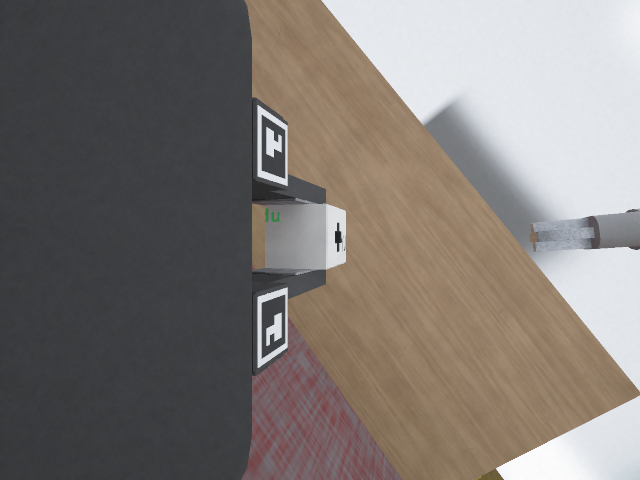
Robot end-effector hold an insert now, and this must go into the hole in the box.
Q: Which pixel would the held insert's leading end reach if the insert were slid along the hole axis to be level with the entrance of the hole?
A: (340, 237)
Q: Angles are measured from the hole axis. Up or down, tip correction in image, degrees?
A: Up 5°
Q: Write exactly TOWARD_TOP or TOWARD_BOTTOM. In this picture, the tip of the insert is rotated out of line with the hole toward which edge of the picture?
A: TOWARD_BOTTOM
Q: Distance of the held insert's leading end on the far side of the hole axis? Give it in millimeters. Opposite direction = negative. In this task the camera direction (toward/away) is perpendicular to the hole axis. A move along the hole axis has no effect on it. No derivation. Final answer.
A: 4
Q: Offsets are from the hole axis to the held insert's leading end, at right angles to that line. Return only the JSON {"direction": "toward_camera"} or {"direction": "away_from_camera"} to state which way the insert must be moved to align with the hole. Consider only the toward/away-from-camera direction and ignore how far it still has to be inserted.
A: {"direction": "toward_camera"}
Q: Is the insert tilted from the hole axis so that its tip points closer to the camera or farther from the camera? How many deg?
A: farther, 2 deg
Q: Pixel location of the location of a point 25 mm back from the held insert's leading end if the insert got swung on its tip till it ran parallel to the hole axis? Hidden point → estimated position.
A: (620, 237)
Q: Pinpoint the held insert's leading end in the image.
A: (533, 237)
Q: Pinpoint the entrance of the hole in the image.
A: (338, 237)
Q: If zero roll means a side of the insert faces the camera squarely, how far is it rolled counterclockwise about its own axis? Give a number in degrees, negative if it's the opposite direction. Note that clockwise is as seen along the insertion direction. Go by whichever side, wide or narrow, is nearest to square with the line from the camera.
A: -1
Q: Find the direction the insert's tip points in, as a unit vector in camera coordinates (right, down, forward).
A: [-0.95, 0.09, 0.30]
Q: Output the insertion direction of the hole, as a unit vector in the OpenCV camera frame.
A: [-0.96, 0.00, 0.28]
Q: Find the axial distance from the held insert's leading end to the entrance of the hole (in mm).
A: 68 mm
